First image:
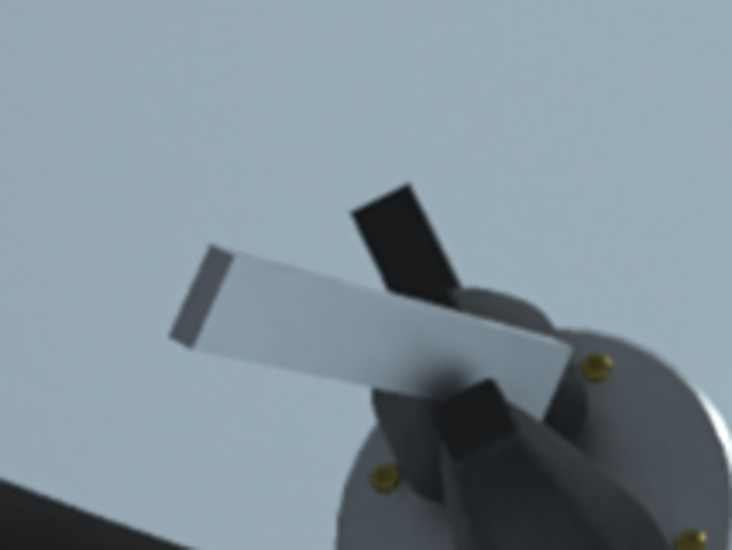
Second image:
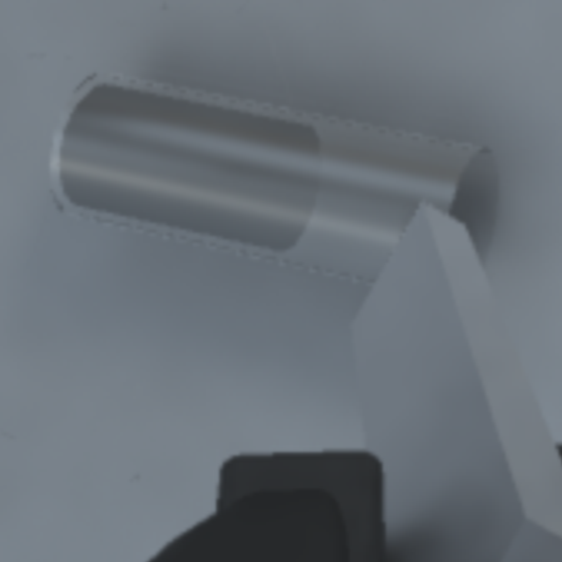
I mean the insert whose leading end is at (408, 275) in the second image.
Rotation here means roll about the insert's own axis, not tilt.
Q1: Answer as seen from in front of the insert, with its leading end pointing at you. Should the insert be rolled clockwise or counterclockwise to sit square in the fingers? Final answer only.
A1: Clockwise

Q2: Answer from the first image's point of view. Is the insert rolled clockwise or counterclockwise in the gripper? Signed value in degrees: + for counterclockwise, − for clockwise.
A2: 31.5

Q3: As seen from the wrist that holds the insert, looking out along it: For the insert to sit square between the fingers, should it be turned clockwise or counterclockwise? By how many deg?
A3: Counterclockwise, 31.5°

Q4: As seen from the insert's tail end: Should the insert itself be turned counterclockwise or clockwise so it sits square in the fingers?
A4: Counterclockwise
